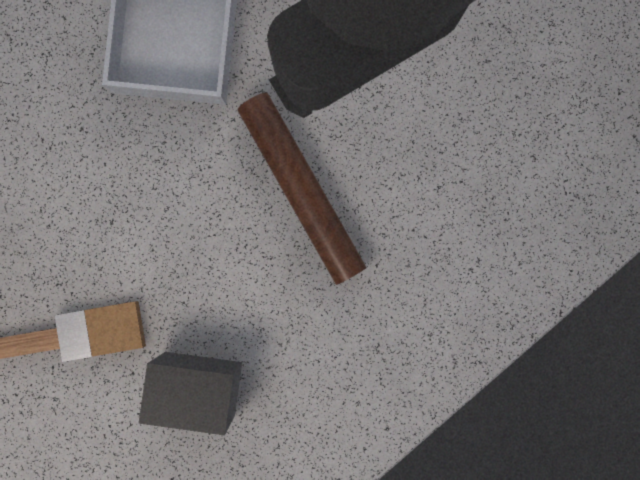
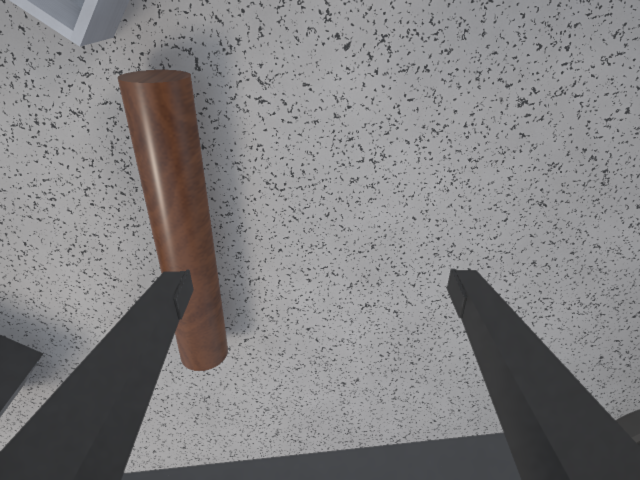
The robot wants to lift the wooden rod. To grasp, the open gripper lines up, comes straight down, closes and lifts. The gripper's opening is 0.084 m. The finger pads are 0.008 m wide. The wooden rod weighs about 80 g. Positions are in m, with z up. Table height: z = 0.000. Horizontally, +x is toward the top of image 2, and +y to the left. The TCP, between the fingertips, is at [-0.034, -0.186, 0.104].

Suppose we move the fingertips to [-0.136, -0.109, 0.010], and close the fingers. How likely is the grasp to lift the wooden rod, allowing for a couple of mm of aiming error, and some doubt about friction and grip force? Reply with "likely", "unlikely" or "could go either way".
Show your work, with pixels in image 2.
Open fingertips: [136, 317] and [265, 316]
Their height above the table: 0.010 m
Way in: clear.
The fingers overlap it by 0.022 m from their tips.
Width at the pads: 0.030 m
Once gripped, the pads press on it head-on.
Weight: about 80 g
Center of mass: [184, 241], 0.061 m horizontally from the middle of where it's gripped
The pads can hold that.
Answer: likely

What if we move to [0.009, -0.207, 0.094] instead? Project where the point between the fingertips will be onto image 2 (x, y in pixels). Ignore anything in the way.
[392, 142]

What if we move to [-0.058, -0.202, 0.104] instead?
[364, 333]

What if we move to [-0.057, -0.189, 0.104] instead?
[327, 331]

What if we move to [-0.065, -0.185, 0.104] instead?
[317, 348]

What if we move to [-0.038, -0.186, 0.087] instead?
[320, 261]

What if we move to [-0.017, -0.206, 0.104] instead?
[384, 235]

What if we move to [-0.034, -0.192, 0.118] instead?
[338, 308]
